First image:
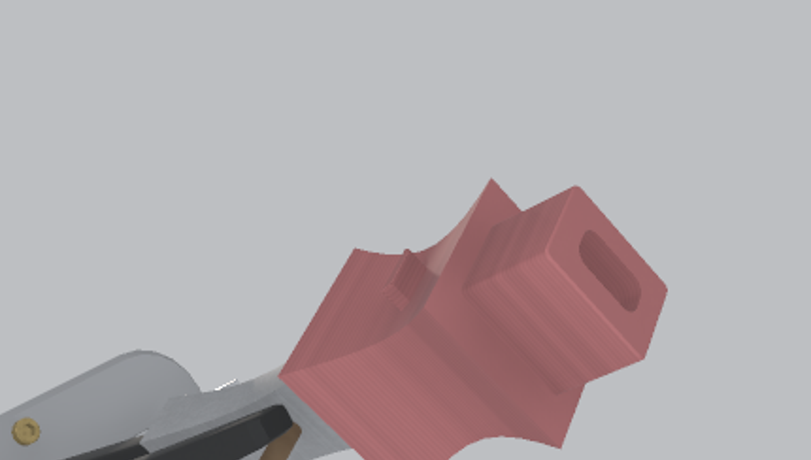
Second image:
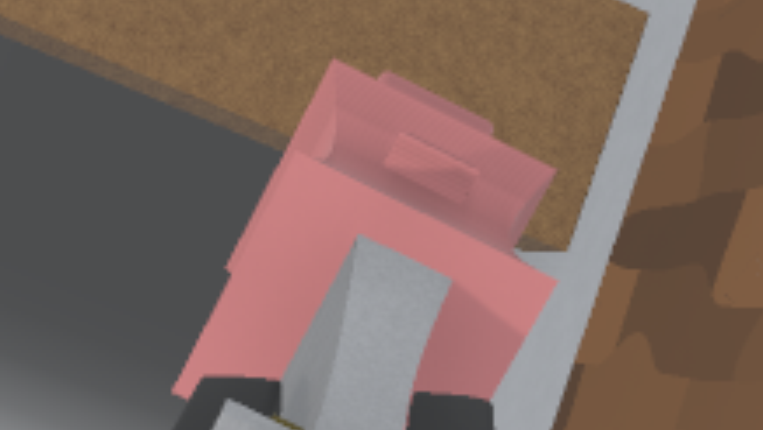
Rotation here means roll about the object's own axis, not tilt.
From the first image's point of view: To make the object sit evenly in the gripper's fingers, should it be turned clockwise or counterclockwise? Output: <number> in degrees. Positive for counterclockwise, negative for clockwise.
-23

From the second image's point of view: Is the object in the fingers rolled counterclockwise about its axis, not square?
no

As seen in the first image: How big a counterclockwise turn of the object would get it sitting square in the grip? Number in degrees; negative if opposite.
-23
